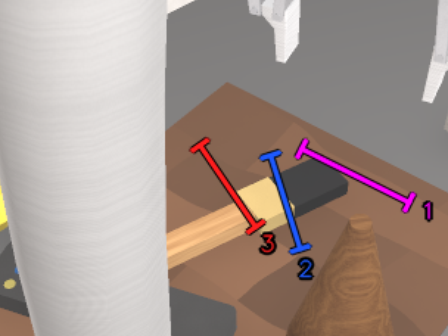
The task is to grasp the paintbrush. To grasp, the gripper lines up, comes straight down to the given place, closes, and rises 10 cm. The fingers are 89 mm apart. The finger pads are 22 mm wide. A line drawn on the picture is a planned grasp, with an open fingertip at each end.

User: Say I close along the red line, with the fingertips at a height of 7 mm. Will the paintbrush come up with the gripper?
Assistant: No
